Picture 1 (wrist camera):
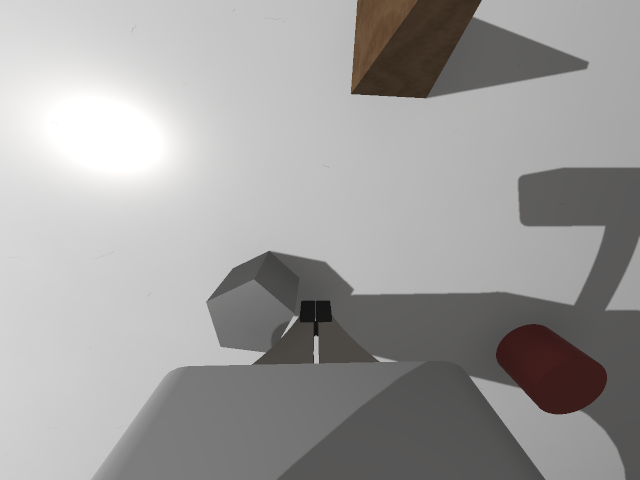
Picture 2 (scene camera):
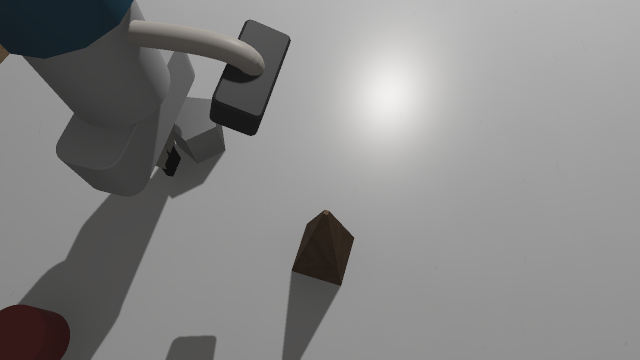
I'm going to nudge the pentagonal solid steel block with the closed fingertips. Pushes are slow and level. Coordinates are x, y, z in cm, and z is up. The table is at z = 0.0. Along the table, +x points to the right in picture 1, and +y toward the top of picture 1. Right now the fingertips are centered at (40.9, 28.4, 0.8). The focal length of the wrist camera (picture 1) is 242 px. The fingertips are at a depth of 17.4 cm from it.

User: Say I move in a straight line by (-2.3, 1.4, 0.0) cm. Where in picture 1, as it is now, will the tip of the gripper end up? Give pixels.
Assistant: (282, 287)

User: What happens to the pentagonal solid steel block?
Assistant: It slides, and turns counterclockwise by about 15° (seen from above).

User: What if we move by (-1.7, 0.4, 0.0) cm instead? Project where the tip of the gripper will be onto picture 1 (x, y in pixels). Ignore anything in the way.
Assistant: (291, 299)

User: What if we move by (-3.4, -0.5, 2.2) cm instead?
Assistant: (262, 331)

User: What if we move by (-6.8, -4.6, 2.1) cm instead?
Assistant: (216, 381)

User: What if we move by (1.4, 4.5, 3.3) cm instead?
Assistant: (342, 264)

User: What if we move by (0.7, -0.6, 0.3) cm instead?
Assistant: (324, 313)

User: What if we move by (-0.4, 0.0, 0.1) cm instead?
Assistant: (310, 305)
